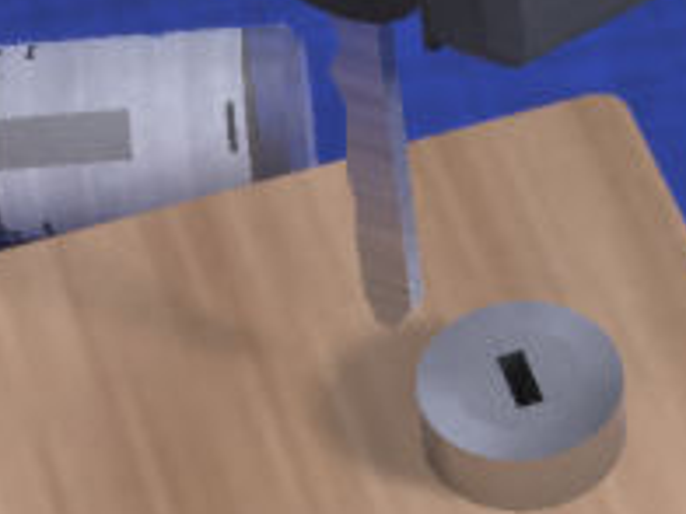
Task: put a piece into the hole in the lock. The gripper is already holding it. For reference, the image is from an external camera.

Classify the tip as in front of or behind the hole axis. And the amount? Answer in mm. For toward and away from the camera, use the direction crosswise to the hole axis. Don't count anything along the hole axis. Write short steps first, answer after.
Tip at (393, 319), hole at (520, 379)
Gap along the axis ≈ 3.2 mm
Pushed straight in, it lands at (395, 342)
Its miss has a component of 48.3 px away from the viewer
Scale that way ≈ 8.18 px/mm
Offset = 48.3 / 8.18 = 5.9 mm
So: behind, 5.9 mm
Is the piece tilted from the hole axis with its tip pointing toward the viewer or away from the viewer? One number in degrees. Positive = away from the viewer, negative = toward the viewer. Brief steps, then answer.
Tip at (393, 319)
30 mm back along its center line: (358, 48)
If it were straight, that would be at (365, 91)
The difference has a component of 49.0 px away from the viewer
At about 8.17 px/mm, that's 49.0 / 8.17 = 6.0 mm
Its rear end leans asin(6.0 / 30) = 12° that way, so its tip points toward the viewer
So: -12
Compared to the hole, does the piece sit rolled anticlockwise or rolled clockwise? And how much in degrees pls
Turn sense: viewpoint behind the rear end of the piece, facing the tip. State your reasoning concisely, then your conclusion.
Across its tip, its midline runs from (384, 317) to (401, 322)
Matched to the hole, that would run from (390, 314) to (395, 325)
So it's rolled about 41° anticlockwise
So: anticlockwise, 41°
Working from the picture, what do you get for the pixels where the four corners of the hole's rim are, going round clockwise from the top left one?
(495, 357), (522, 349), (545, 401), (517, 409)
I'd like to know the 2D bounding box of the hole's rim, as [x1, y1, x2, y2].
[495, 349, 545, 409]
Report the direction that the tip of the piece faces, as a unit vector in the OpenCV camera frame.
[0.04, 0.77, 0.64]
